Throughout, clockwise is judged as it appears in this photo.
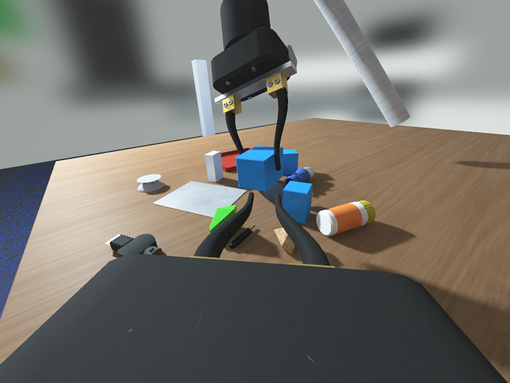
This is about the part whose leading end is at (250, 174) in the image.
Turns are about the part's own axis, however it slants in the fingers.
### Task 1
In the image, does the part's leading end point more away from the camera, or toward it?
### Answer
Toward

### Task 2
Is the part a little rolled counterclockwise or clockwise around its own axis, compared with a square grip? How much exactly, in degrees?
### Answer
Clockwise, 17°
